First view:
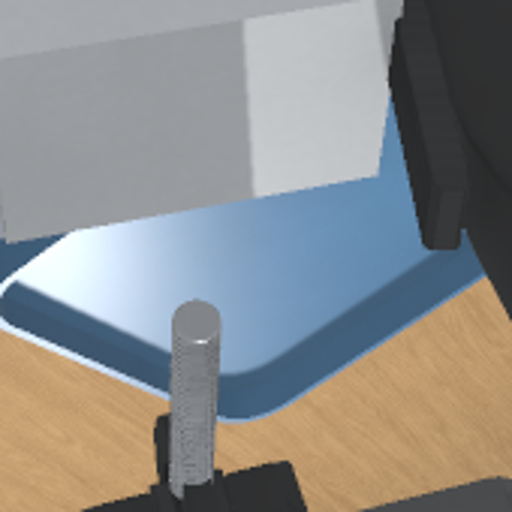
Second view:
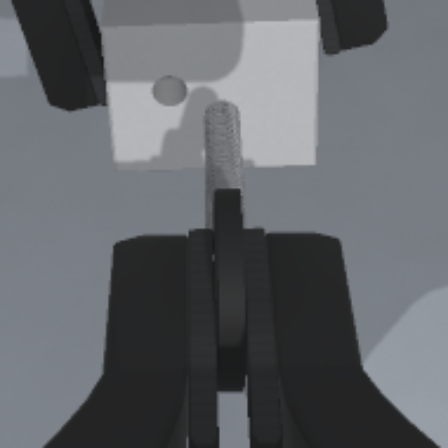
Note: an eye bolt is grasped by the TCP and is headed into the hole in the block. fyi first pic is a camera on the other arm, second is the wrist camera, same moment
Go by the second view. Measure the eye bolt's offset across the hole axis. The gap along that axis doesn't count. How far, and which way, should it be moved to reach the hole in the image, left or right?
6.1 mm left

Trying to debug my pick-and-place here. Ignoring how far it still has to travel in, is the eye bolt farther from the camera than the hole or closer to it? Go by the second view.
Closer
